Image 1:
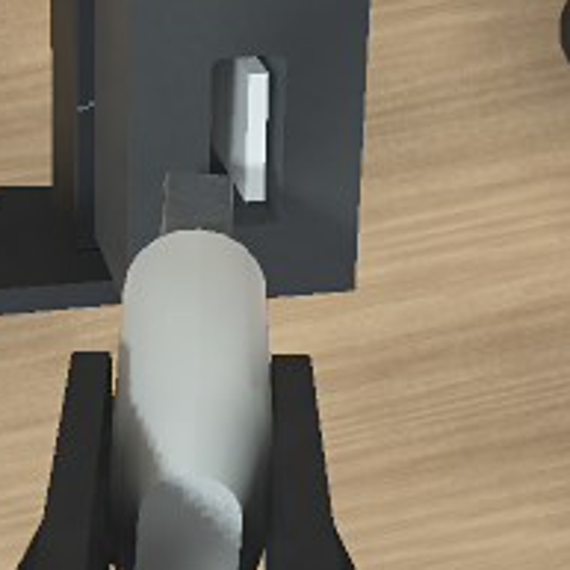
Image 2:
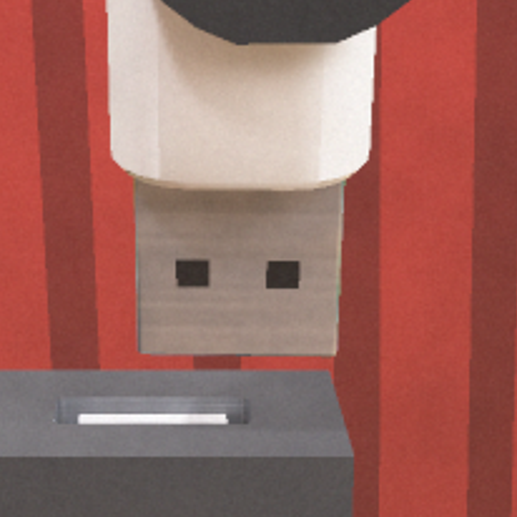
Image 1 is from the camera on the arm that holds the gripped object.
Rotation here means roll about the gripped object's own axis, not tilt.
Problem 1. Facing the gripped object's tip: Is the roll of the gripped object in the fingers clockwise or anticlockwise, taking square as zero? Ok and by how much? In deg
Anticlockwise, 3°
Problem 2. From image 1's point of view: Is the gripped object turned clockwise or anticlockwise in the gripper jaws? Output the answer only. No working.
Clockwise
